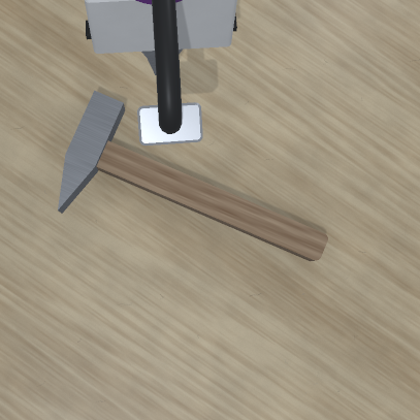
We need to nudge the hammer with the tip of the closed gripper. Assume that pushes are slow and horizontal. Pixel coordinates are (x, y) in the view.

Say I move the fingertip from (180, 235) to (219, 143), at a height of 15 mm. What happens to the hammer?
It slides, and turns counterclockwise by about 35° (seen from above).
